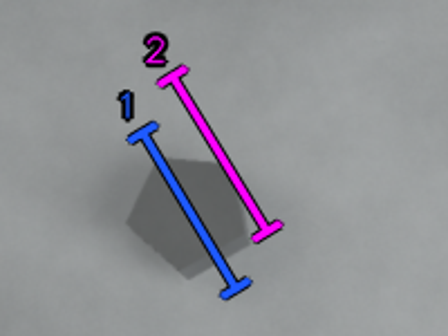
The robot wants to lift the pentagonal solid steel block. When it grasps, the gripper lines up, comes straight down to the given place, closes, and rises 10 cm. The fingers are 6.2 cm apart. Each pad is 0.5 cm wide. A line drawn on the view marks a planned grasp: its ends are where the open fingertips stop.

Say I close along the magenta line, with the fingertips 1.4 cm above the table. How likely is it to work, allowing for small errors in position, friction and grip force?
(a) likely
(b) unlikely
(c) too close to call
b
